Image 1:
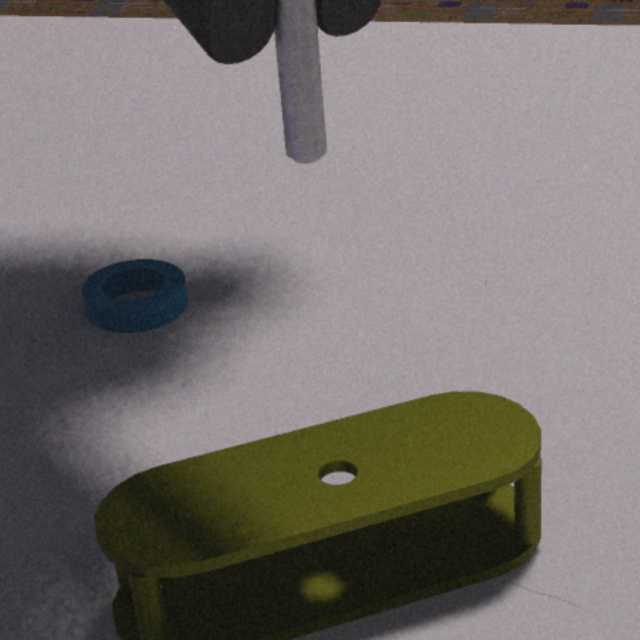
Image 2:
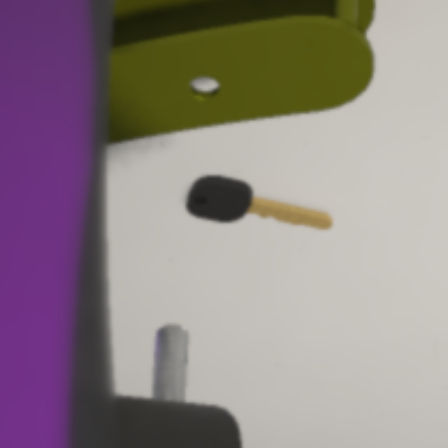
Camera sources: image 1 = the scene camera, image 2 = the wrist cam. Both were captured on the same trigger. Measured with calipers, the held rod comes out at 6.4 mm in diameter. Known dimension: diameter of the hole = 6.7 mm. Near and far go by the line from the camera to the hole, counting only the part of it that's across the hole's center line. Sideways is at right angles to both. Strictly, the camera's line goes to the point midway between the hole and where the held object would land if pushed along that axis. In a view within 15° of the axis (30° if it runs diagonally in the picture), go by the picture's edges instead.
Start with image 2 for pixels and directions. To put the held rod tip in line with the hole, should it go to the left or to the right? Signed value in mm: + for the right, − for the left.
+0.6
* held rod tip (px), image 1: (307, 157)
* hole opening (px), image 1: (337, 472)
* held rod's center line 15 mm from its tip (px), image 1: (299, 65)
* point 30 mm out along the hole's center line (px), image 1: (325, 326)
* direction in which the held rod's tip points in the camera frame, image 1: [0.04, 0.83, 0.56]
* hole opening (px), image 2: (203, 88)
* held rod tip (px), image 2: (172, 329)
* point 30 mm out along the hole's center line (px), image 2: (188, 195)
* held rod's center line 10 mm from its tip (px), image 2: (169, 378)
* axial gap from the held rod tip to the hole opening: 60.5 mm
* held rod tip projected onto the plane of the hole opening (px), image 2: (201, 88)
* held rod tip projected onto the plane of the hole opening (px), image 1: (334, 472)

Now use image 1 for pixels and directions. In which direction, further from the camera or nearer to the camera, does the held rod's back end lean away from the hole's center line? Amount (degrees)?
0.0 degrees
